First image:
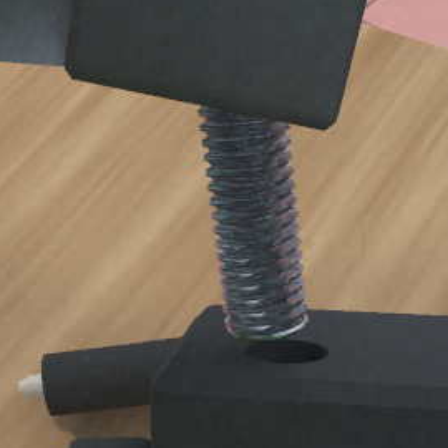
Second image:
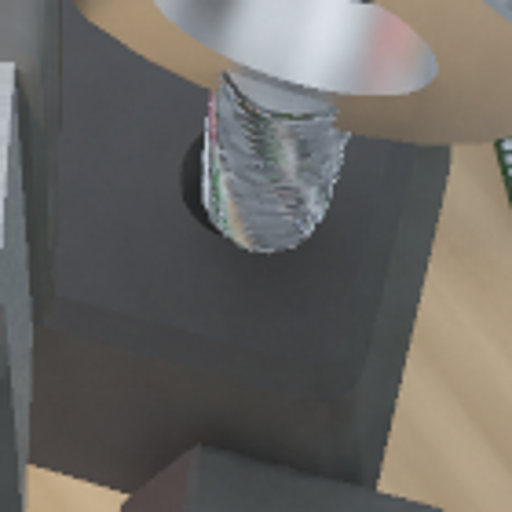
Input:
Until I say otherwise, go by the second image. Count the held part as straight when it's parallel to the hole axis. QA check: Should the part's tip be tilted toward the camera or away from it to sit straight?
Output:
The tip should be tilted 9° toward the camera.

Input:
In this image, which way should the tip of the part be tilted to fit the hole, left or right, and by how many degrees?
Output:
Right, 5 degrees

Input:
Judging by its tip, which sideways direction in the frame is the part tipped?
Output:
Left

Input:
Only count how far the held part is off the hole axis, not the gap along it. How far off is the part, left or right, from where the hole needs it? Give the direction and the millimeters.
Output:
1.2 mm right

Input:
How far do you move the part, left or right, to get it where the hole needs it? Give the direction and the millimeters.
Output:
1.2 mm left

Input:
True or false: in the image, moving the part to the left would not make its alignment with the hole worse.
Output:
True

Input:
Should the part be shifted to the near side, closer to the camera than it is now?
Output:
No
